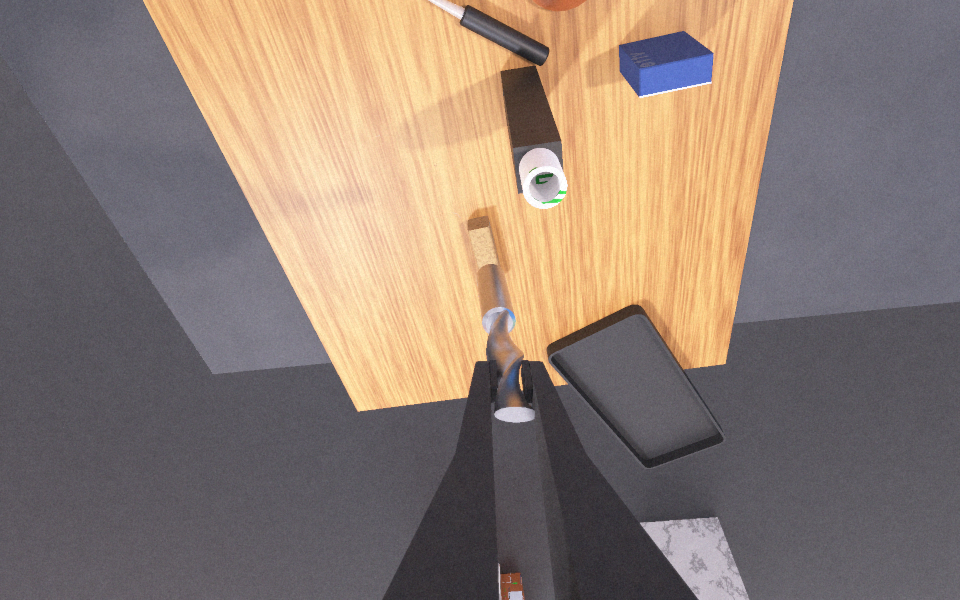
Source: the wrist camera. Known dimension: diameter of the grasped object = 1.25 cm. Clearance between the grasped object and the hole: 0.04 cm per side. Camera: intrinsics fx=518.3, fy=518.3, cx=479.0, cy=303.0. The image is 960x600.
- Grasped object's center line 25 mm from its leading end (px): (495,302)

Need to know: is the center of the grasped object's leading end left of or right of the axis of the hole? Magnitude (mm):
28.3 mm left

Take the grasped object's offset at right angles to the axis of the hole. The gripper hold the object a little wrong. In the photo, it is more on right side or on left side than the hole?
Left side
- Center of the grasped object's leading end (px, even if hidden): (490,275)

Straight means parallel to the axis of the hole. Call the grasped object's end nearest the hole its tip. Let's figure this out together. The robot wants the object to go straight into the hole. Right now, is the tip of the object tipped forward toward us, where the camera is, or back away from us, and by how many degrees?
Back away from us, 4 degrees.

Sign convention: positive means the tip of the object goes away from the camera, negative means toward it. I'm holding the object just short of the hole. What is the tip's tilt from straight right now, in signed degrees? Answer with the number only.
4

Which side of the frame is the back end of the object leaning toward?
Right

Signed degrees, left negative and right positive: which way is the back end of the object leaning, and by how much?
+4°
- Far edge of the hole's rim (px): (546,203)
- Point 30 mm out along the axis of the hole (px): (553,217)
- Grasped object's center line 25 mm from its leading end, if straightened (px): (491,307)

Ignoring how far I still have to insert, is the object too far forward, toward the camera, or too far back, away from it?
It's too far back.

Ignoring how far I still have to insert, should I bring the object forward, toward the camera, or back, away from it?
I should bring it forward.
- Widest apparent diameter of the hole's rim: 32 px
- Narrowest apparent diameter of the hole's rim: 30 px
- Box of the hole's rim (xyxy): [529, 172, 561, 203]
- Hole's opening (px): (545,188)
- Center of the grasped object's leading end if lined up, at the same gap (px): (548,200)
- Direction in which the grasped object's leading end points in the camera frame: [-0.06, -0.47, 0.88]
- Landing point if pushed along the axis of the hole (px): (489,261)
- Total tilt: 6°
